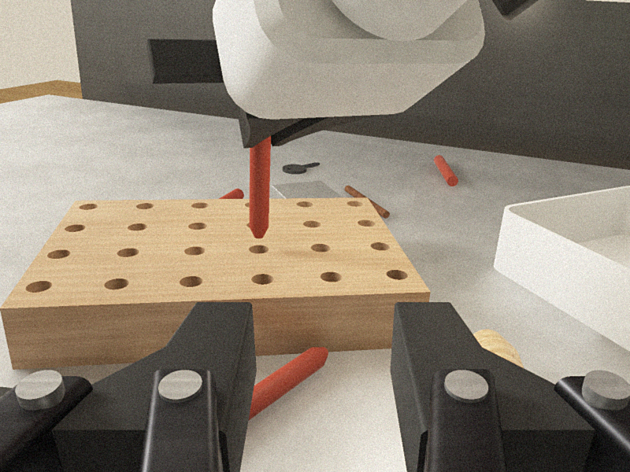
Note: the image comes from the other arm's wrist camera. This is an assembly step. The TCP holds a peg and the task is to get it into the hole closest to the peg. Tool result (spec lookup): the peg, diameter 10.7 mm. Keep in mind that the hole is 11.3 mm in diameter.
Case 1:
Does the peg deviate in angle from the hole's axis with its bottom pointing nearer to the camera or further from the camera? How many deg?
4° further

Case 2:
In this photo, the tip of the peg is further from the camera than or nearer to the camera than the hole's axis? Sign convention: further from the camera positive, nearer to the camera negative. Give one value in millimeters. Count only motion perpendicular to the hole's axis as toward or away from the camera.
0

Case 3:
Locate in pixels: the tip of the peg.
(258, 236)

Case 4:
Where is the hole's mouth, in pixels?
(258, 249)

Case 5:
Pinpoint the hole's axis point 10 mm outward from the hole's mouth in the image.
(258, 232)

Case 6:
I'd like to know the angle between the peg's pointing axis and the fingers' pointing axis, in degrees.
52

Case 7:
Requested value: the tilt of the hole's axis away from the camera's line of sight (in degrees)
65

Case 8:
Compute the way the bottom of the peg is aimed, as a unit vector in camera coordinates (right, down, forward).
[-0.07, 0.89, 0.46]

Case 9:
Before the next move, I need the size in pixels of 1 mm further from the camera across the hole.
0.8

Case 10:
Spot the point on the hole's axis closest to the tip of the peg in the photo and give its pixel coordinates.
(258, 236)

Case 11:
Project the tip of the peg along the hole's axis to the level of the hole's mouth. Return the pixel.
(258, 249)

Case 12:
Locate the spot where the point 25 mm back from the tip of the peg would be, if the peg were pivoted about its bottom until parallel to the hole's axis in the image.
(258, 194)

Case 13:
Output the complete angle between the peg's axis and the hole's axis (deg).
4
